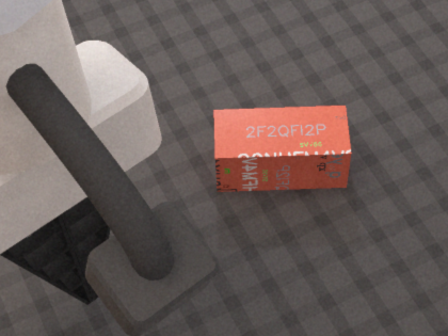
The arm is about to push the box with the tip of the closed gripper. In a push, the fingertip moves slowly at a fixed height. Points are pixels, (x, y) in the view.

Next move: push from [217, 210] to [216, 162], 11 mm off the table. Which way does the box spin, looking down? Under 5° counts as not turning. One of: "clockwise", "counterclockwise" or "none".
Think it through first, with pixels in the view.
In the view, it goes mostly up.
The center of mass is at [280, 149].
The push's line passes left of the center of mass.
Pushing up, left of the center of mass, turns it clockwise.
Answer: clockwise
